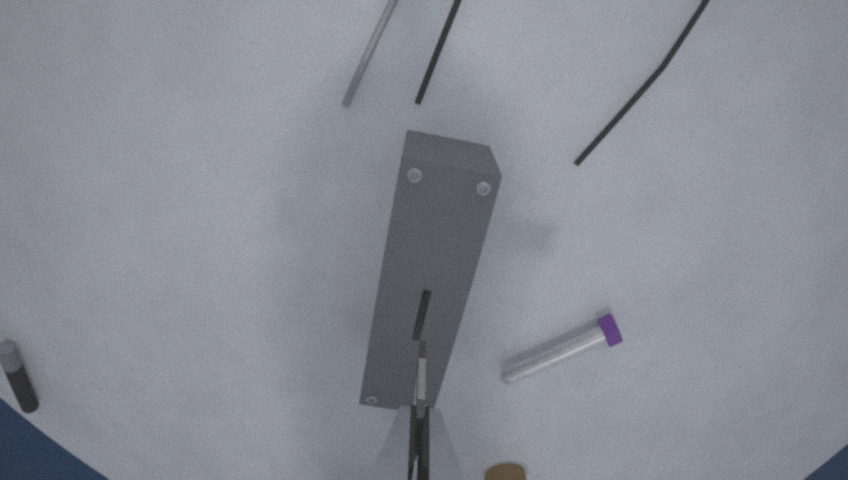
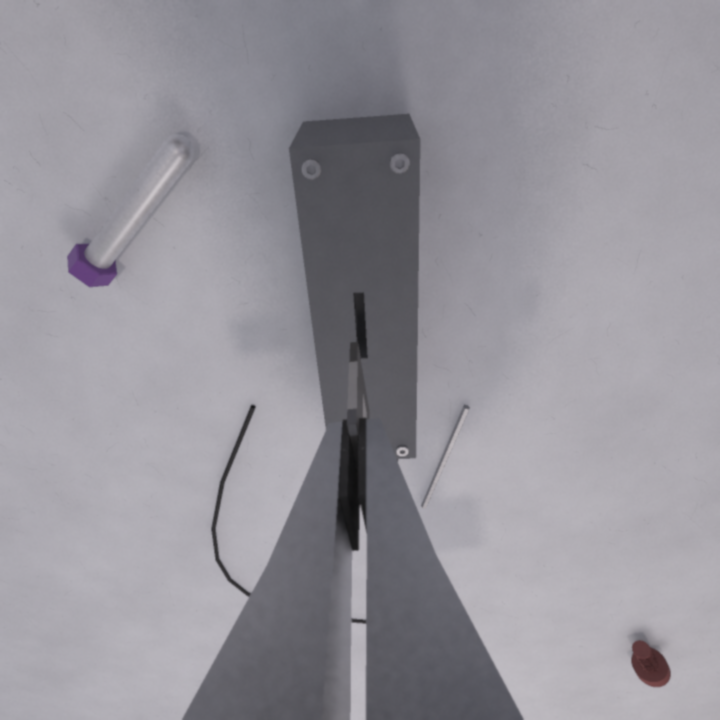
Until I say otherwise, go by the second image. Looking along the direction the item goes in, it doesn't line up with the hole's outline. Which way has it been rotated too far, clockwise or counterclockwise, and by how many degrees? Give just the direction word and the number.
counterclockwise 5

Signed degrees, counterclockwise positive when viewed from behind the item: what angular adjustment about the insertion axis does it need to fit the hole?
-5

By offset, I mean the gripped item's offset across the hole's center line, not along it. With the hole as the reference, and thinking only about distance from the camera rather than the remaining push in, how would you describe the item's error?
Closer to the camera than the target

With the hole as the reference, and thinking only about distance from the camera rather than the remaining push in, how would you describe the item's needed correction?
Further from the camera

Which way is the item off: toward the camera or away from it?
Toward the camera, 1.0 mm.
